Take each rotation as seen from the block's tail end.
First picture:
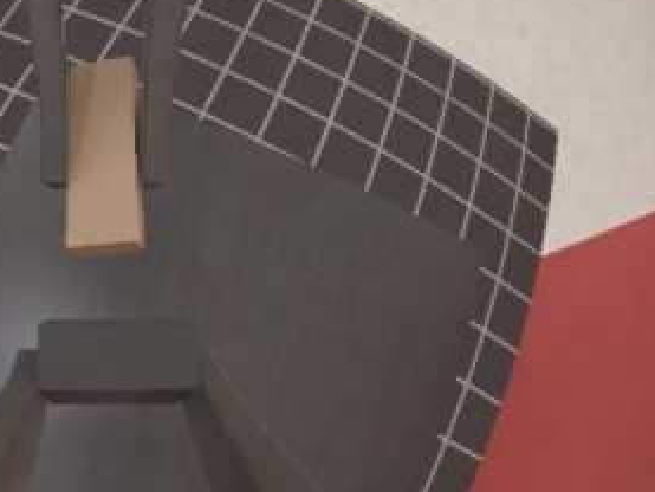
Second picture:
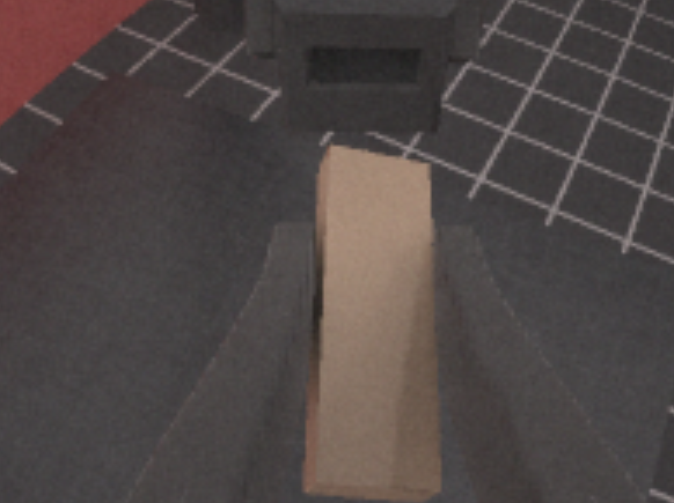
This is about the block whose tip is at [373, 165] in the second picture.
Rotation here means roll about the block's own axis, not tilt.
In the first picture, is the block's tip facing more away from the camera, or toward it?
toward
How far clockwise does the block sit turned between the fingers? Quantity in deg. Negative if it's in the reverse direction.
15
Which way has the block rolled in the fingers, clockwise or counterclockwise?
clockwise
